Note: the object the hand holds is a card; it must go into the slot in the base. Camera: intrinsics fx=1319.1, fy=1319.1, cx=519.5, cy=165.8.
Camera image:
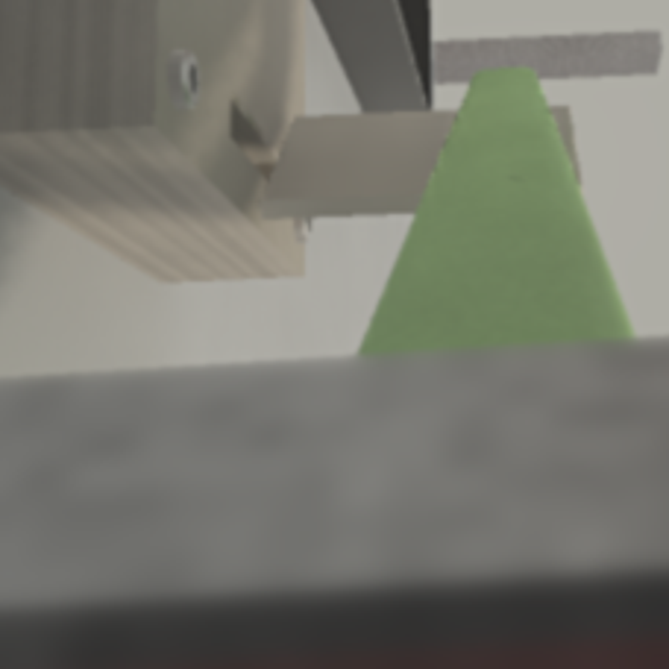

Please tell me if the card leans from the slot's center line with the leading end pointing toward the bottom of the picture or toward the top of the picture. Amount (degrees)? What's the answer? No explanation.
0.3 degrees up

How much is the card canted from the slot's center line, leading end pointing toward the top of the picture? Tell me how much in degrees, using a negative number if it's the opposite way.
0.3

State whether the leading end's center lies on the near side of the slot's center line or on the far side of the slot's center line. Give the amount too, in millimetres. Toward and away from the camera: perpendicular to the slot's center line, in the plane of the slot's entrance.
3.6 mm to the far side

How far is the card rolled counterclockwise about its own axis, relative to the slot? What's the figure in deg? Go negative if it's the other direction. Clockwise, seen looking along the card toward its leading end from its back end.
37.2

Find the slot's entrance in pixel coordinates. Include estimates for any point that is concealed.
(259, 149)

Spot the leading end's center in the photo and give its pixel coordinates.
(278, 164)

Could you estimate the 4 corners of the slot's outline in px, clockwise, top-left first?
(231, 92), (282, 162), (282, 196), (230, 133)

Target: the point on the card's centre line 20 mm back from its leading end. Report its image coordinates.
(464, 156)

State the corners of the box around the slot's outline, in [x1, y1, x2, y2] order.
[230, 92, 282, 196]

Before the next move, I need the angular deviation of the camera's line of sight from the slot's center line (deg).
78.6

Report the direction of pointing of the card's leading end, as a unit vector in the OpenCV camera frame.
[-1.00, 0.04, 0.00]

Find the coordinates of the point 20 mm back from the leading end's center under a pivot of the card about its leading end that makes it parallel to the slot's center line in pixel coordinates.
(464, 155)

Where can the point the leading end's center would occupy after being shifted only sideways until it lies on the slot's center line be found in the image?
(271, 148)
